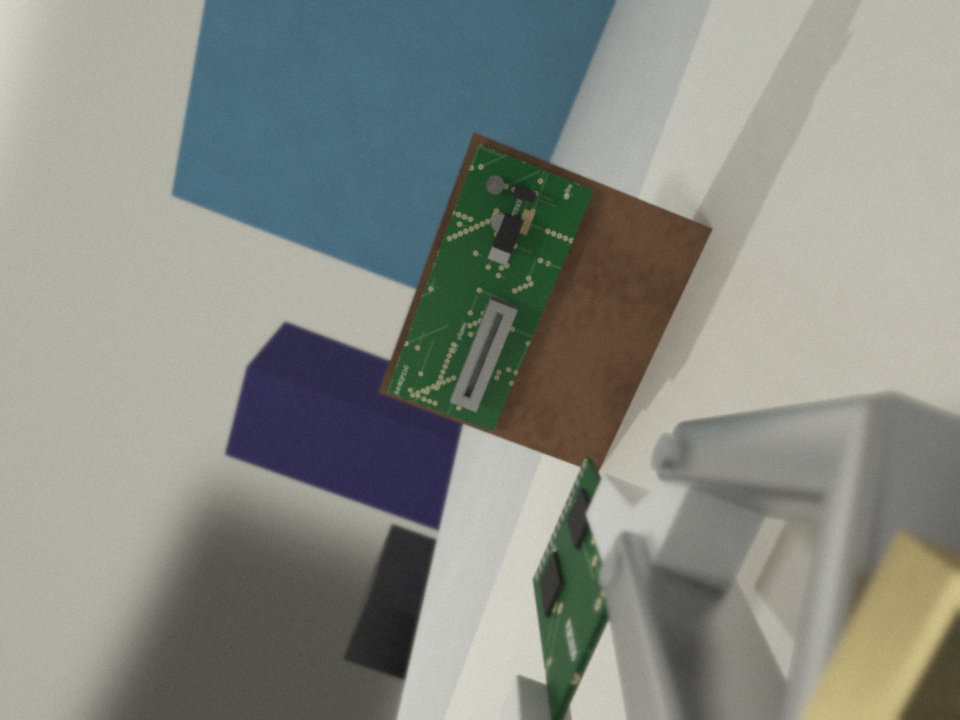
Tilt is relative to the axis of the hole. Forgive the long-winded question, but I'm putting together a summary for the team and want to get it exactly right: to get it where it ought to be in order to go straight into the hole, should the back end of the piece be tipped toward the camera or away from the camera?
Away
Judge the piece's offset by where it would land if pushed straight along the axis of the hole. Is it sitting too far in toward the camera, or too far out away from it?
Too far out away from it
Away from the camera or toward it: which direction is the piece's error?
Away from the camera.
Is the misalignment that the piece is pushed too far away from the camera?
Yes
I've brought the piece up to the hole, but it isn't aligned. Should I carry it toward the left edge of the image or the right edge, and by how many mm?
The left edge, 18 mm
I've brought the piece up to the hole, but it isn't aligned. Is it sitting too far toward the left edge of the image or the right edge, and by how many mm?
The right edge, 18 mm
